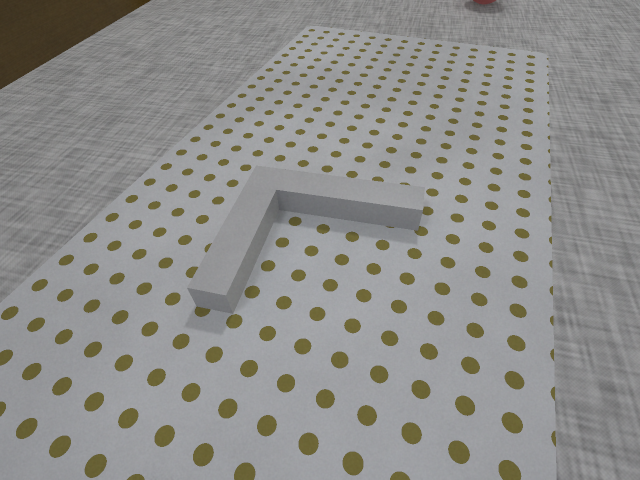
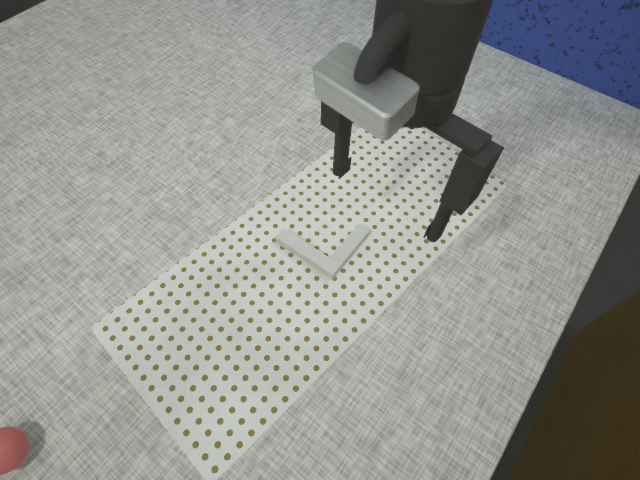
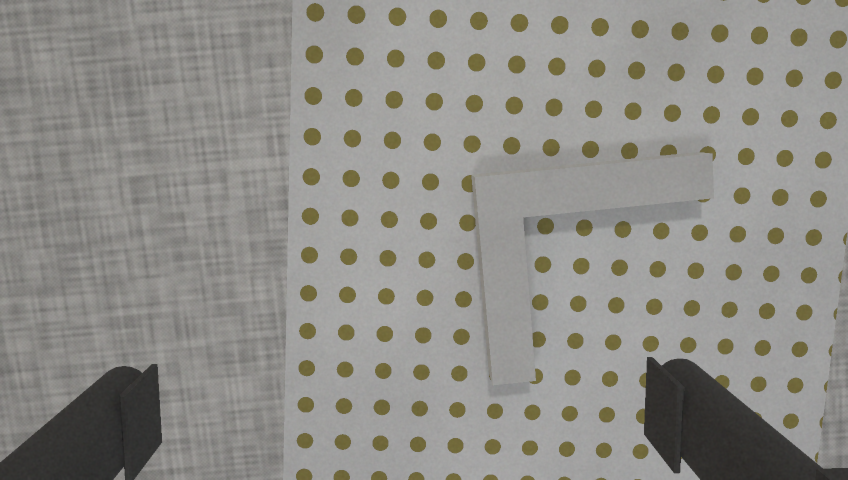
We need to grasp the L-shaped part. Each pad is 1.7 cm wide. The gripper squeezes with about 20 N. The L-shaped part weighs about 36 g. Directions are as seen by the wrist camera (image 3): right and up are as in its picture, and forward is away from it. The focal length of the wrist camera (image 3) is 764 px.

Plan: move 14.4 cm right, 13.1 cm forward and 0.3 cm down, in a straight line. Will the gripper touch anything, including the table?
No.

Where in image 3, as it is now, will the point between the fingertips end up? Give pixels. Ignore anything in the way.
(789, 335)

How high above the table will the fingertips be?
2.7 cm

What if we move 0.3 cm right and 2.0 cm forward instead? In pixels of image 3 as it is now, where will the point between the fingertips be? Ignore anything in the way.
(418, 381)

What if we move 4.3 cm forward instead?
(408, 365)

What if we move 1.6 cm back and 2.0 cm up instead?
(402, 310)

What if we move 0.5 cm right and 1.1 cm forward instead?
(426, 389)

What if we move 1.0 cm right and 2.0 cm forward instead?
(447, 382)
